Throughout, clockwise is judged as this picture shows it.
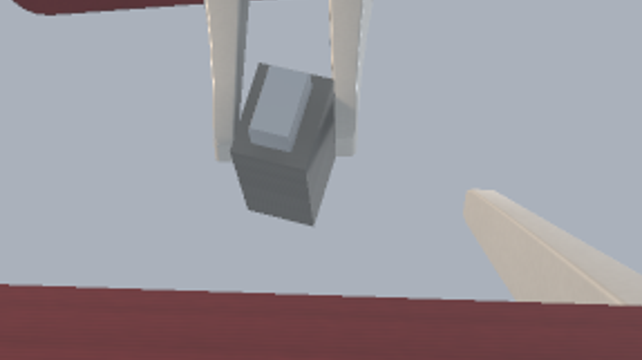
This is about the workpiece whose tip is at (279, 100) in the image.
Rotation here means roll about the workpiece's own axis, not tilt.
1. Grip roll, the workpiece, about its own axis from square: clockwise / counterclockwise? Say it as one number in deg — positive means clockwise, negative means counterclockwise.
18
